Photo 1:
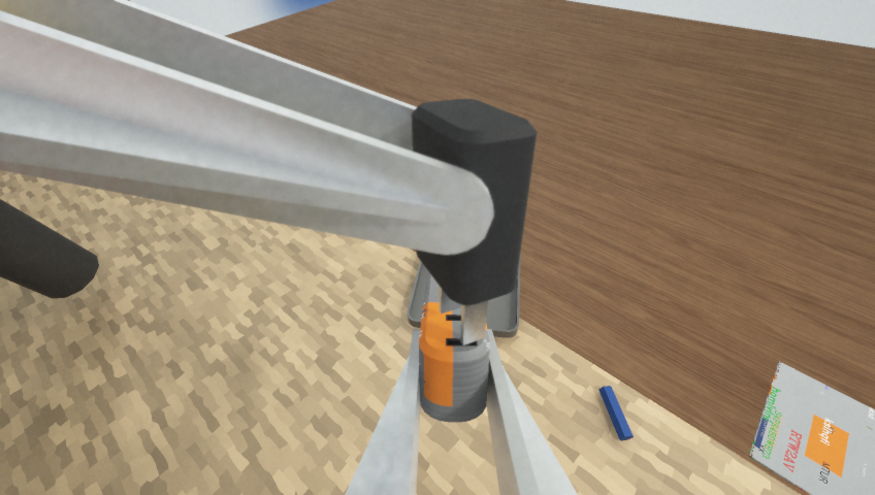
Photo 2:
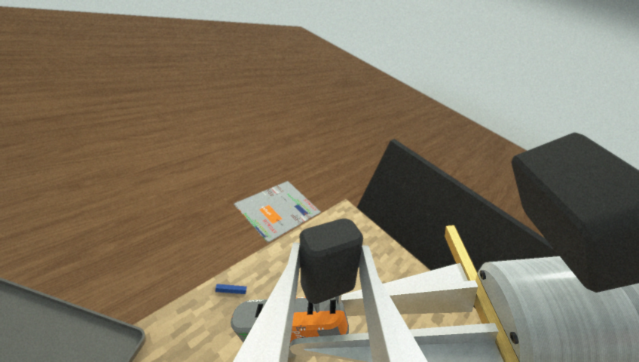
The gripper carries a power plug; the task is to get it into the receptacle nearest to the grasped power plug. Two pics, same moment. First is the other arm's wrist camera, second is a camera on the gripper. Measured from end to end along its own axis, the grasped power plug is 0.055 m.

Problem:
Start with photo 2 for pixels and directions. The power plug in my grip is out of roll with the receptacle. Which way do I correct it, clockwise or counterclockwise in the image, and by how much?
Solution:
Clockwise, by 26.1°.

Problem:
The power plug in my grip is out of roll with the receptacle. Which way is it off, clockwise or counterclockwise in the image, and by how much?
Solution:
Counterclockwise, by 26.1°.

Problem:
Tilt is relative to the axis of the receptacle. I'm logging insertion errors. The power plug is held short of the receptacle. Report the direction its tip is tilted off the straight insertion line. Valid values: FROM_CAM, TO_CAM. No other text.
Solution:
FROM_CAM

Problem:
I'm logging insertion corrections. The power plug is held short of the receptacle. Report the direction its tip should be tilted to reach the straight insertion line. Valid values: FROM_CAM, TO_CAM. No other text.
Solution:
TO_CAM

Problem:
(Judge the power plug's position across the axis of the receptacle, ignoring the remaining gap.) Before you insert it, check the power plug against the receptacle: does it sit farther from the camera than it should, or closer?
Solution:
Closer

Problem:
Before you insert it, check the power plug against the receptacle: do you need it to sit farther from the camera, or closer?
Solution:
Farther

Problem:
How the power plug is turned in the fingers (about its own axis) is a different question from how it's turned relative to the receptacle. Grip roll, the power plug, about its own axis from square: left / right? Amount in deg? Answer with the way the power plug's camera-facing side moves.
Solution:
Right, 24.5 degrees

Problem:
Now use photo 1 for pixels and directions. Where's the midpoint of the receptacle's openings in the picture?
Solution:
(460,329)

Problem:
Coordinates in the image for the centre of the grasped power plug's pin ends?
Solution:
(460,324)

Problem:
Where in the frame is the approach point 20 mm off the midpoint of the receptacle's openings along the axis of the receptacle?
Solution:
(462,263)

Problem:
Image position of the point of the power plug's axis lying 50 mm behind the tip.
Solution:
(468,139)

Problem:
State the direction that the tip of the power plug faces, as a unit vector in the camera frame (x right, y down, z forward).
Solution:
[0.00, 0.84, 0.54]

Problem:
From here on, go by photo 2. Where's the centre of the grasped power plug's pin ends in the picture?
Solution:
(326,303)

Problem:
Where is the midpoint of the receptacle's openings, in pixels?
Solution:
(321,307)

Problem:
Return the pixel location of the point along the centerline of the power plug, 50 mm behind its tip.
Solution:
(331,241)

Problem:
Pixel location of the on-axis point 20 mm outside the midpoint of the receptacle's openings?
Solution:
(314,286)

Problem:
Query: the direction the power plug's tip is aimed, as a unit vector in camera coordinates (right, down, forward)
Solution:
[-0.03, 0.80, 0.59]

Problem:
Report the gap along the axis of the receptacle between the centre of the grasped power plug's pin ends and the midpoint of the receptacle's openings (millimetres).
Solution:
3.6 mm

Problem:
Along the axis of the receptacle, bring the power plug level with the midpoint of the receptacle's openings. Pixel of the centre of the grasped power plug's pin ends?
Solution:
(327,307)

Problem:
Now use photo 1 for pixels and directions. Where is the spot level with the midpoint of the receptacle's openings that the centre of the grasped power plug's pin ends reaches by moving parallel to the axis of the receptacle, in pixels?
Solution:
(460,336)
